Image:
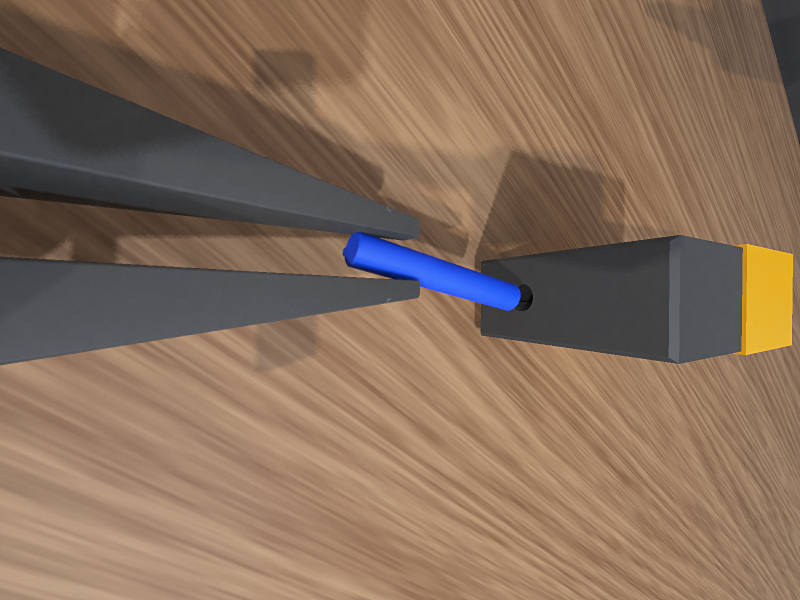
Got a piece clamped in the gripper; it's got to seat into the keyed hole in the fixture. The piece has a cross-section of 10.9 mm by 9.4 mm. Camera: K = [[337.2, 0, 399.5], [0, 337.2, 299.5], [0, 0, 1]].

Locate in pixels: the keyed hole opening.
(521, 297)
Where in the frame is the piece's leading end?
(510, 297)
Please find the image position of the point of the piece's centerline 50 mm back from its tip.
(386, 259)
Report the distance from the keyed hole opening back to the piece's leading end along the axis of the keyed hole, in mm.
12.8 mm
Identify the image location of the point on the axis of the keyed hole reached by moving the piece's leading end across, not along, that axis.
(496, 297)
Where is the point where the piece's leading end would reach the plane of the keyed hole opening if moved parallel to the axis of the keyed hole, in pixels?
(535, 297)
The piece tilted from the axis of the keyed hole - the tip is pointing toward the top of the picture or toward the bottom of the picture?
down
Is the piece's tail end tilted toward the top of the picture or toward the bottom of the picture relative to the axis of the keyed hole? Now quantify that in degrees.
up, 12°
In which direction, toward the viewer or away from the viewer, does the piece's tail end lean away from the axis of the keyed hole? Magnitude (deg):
toward, 3°
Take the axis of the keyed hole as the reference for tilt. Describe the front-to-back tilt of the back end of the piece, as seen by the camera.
Leaning toward the camera
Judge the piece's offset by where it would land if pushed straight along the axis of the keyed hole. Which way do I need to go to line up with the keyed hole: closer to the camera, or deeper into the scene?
Deeper into the scene.
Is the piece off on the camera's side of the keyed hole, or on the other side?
the camera's side
